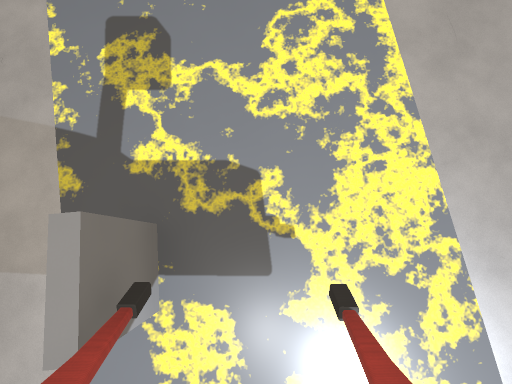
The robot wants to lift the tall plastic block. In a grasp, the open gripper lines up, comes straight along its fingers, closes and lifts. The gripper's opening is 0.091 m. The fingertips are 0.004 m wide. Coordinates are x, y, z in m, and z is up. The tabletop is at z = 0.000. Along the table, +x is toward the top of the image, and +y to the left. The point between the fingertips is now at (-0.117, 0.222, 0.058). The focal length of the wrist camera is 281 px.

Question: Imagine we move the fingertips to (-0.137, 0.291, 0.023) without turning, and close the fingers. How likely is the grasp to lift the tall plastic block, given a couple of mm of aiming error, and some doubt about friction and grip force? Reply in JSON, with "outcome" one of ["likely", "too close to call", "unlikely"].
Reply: {"outcome": "likely"}
